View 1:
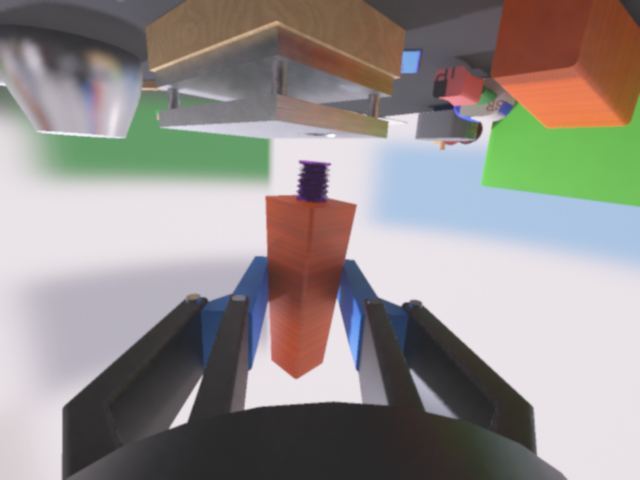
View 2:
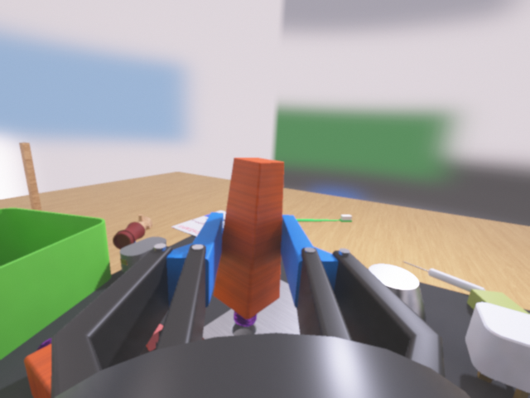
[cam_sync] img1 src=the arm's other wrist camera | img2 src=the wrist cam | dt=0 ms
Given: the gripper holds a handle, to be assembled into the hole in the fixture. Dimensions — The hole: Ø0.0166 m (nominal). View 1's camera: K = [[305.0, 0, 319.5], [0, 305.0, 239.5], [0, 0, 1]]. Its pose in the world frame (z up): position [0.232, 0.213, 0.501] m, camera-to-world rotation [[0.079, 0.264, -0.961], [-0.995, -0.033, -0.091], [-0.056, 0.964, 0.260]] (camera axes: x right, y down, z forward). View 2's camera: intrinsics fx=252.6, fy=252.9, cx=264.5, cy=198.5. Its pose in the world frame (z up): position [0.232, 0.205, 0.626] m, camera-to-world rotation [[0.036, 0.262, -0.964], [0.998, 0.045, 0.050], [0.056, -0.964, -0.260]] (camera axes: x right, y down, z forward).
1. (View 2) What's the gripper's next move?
Tilt the handle's back end 2 deg left, pivoting on its tip. Move the handle 4 mm away from the camera. Then push it straight in.
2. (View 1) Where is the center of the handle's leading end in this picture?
(315, 161)
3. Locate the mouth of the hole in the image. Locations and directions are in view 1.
(316, 134)
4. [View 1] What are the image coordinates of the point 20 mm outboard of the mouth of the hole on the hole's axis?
(314, 178)
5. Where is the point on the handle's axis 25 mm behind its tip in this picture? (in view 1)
(310, 214)
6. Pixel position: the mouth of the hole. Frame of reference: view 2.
(243, 328)
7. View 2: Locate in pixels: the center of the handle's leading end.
(244, 318)
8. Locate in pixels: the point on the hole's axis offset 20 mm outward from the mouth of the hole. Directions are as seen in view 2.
(244, 304)
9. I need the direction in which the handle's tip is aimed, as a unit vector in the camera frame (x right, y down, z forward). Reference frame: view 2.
[-0.10, 0.96, 0.24]
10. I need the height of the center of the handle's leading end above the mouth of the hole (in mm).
12
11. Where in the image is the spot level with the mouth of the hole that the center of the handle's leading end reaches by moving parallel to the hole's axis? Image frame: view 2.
(244, 333)
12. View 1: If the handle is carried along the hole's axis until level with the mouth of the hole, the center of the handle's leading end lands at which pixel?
(316, 133)
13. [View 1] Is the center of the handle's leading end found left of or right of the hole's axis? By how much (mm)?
0 mm
